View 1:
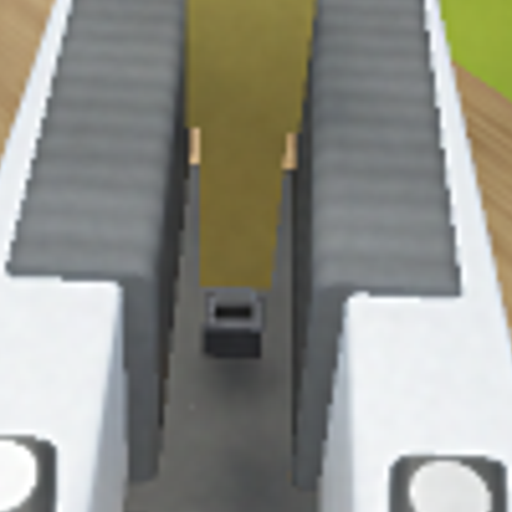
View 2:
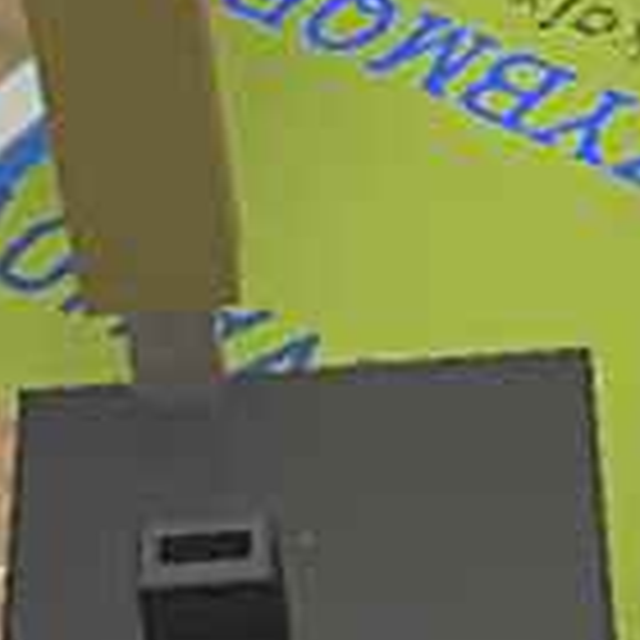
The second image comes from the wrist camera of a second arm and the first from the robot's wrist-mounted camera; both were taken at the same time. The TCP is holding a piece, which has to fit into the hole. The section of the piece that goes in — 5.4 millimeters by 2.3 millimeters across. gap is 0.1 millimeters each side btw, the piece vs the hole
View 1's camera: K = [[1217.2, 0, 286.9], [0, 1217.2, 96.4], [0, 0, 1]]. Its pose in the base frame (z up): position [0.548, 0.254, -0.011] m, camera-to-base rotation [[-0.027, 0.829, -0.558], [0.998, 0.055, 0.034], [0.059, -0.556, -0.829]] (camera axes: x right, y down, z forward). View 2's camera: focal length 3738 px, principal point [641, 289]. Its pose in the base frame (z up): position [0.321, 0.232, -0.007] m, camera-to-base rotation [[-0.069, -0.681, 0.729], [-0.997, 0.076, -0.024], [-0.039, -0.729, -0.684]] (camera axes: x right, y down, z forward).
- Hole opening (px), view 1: [233, 312]
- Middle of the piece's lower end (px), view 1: [234, 296]
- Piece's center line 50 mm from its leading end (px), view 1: [245, 90]
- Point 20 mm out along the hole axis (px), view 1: [237, 248]
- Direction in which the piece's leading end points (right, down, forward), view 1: [-0.06, 0.55, 0.83]
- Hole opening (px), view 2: [204, 547]
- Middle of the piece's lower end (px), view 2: [183, 396]
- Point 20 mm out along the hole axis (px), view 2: [162, 307]
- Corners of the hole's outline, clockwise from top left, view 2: [158, 535], [250, 528], [250, 558], [156, 566]
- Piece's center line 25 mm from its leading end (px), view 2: [127, 67]
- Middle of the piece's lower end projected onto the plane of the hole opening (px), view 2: [204, 518]
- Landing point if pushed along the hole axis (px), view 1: [233, 328]
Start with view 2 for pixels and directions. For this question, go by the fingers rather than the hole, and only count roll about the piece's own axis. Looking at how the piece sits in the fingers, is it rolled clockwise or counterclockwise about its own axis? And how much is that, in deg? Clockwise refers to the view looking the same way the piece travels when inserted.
0 degrees
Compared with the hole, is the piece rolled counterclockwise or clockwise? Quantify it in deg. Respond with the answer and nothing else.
0 degrees
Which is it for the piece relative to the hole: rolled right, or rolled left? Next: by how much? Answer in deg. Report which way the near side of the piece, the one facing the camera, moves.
0 degrees
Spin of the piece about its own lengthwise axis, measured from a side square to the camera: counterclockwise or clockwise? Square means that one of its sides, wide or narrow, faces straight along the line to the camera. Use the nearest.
Clockwise
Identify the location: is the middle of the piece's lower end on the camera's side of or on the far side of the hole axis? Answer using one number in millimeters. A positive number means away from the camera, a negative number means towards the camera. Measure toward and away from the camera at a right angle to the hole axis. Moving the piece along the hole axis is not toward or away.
2.4
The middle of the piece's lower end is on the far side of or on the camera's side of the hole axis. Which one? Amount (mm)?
Far side, 2.4 mm
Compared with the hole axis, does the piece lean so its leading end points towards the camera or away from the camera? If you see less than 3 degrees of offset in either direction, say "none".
none
